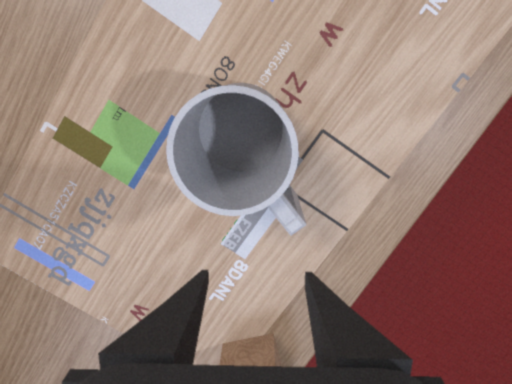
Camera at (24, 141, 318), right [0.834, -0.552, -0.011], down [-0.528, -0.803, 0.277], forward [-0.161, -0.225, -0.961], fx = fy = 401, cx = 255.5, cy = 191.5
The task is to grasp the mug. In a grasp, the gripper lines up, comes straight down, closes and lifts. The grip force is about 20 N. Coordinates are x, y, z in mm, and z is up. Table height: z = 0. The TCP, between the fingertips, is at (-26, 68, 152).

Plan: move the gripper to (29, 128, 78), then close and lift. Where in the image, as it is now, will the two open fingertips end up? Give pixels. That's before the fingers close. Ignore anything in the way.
(242, 90) and (318, 92)

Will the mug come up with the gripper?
No

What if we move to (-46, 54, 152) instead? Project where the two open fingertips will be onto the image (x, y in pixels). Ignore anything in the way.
(192, 320) and (284, 322)

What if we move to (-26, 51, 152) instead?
(229, 303) and (323, 305)

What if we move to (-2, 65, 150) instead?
(257, 252) and (353, 254)

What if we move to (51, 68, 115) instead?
(340, 167) and (425, 169)
